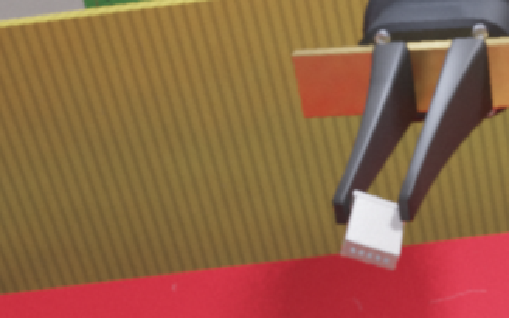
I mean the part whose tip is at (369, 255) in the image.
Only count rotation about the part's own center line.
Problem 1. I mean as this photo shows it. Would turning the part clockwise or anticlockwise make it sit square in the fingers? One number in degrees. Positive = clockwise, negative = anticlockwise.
-26

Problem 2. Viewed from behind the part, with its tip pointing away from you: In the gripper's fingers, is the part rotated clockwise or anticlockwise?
anticlockwise
